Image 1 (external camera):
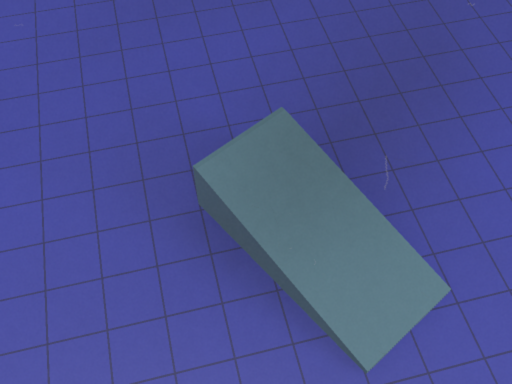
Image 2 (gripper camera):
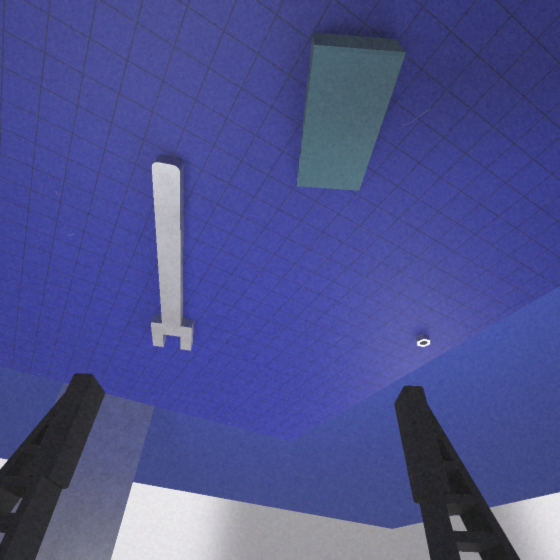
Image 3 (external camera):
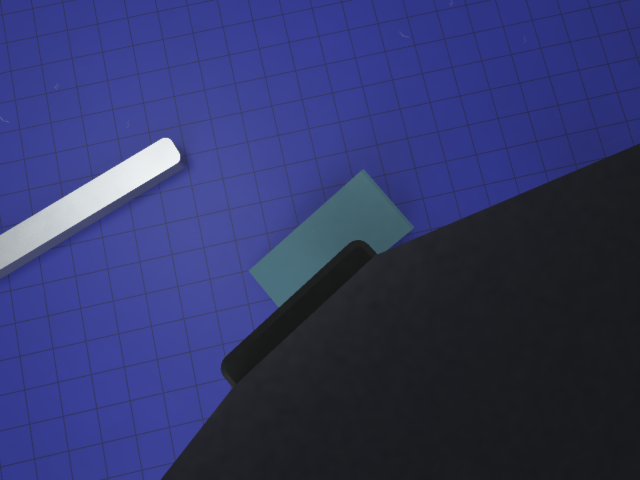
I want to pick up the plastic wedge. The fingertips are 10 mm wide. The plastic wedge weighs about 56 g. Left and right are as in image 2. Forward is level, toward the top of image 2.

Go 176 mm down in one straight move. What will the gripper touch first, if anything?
The plastic wedge
